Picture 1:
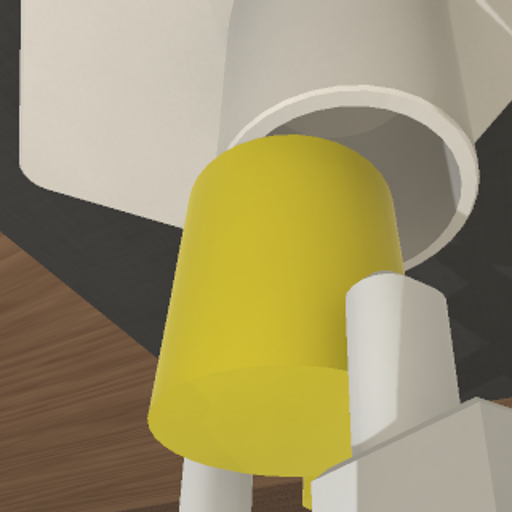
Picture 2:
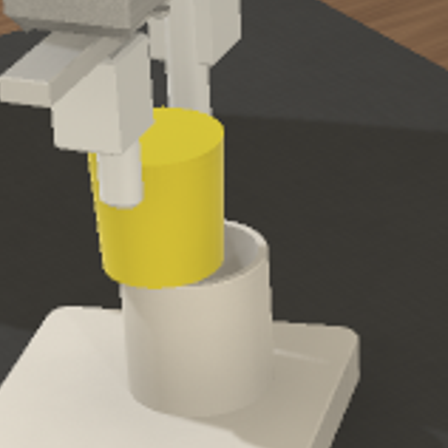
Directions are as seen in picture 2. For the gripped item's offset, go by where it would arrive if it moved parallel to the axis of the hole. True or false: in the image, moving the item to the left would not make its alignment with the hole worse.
False
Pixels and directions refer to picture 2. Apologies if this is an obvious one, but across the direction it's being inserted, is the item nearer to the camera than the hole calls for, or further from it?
nearer
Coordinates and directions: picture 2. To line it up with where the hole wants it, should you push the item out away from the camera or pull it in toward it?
Push out
